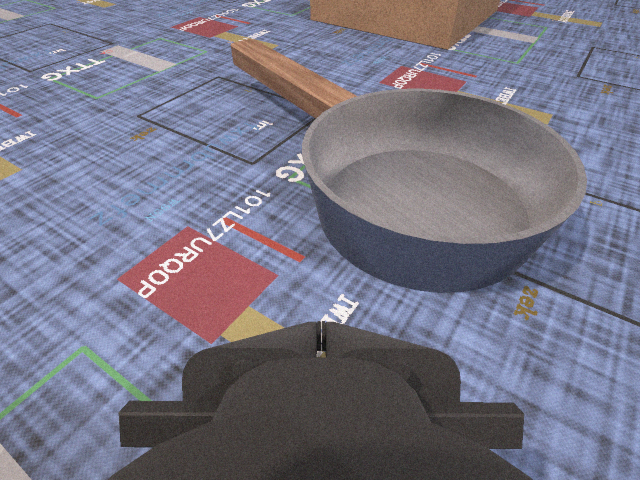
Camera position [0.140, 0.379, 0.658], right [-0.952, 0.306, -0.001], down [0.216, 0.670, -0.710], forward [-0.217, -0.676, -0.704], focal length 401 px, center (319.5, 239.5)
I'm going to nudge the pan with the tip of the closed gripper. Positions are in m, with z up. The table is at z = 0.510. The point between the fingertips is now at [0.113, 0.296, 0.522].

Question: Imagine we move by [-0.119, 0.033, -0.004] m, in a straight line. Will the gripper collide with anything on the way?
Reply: No.

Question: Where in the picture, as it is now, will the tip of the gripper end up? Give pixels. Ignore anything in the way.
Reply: [623, 323]

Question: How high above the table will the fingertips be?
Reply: 0.008 m
